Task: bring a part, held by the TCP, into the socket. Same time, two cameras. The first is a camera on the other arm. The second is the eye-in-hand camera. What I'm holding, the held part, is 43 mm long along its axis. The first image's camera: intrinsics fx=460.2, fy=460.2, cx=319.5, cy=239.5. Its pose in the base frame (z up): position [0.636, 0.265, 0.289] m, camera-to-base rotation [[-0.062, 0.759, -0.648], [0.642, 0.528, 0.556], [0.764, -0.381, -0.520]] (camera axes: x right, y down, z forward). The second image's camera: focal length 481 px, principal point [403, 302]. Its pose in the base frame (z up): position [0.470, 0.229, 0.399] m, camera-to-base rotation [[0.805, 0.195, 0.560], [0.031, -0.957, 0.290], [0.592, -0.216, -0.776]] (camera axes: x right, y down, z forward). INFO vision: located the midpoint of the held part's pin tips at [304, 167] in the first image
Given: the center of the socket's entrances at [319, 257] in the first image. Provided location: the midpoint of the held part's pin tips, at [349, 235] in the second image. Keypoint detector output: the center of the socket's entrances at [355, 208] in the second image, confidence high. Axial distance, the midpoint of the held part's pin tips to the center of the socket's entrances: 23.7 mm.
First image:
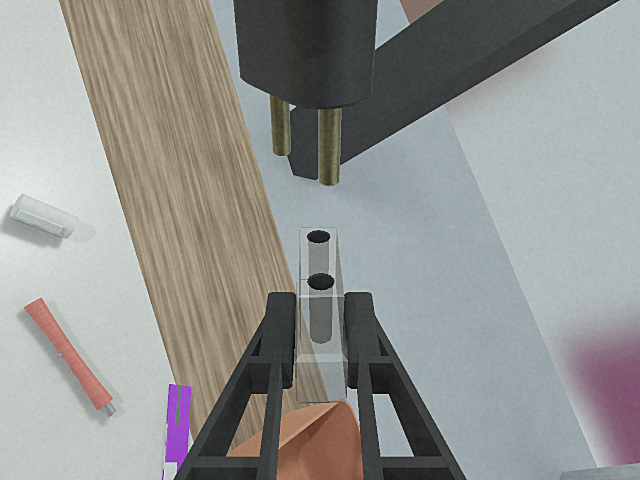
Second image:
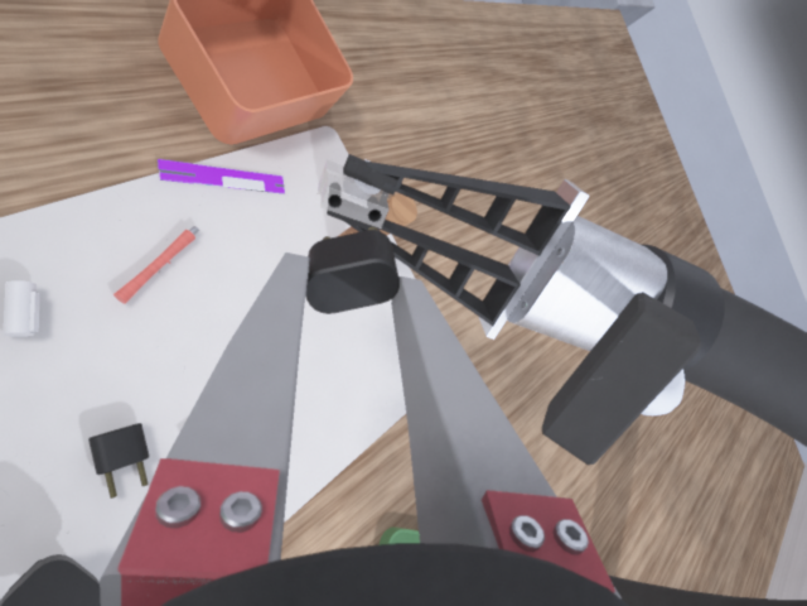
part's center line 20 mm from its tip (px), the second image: [351, 257]
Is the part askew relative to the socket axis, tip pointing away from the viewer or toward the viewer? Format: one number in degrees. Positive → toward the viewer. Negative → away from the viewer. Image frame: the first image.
+0.2
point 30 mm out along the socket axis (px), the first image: [319, 143]
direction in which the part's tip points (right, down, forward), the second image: [-0.11, -0.53, 0.84]
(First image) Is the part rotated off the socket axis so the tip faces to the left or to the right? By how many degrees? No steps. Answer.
0.0°
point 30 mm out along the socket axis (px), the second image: [357, 236]
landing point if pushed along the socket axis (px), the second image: [348, 214]
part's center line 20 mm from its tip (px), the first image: [302, 74]
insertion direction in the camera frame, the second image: [-0.12, -0.53, 0.84]
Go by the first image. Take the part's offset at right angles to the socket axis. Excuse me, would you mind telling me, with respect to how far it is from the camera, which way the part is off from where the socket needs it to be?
Too far from the camera
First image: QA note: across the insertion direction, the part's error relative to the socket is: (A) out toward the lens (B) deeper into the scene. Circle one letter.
B
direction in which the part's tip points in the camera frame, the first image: [0.00, 0.83, 0.55]
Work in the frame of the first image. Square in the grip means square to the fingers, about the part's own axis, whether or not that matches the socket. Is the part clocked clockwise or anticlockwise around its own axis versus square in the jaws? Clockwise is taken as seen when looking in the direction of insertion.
anticlockwise
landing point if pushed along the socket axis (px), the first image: [305, 253]
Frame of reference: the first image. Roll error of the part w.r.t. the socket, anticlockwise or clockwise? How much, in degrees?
anticlockwise, 33.3°
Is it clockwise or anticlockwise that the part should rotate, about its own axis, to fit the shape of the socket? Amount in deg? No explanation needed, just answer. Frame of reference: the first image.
clockwise, 33.3°
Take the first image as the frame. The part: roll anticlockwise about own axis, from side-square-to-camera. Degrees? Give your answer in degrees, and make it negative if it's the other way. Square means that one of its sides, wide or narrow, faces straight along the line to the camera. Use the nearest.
+32.9
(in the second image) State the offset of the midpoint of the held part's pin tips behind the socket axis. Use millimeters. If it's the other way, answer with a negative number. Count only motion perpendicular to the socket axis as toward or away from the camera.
+2.4
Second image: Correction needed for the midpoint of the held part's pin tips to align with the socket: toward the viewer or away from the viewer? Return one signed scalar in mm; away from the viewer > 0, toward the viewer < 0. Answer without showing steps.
-2.4
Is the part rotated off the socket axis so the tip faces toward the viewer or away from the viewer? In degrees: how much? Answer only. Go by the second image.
away, 0.1°
